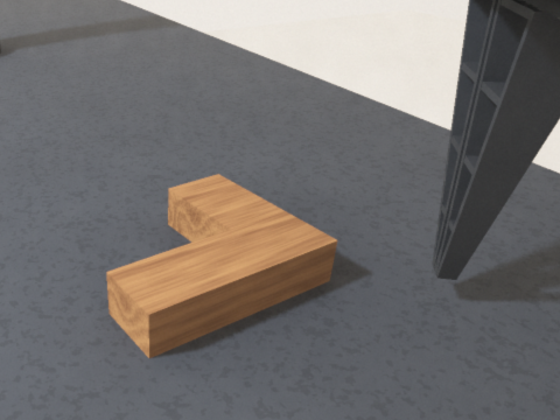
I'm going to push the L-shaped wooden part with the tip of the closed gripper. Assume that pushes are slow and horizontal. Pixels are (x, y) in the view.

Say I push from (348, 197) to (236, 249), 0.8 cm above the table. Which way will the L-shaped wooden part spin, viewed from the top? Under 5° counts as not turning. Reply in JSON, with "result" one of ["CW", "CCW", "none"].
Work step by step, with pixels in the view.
In the view, it goes mostly left.
The center of mass is at (223, 254).
The push's line passes through the center of mass.
Pushing left, through the center of mass, slides it with almost no turn.
Answer: {"result": "none"}
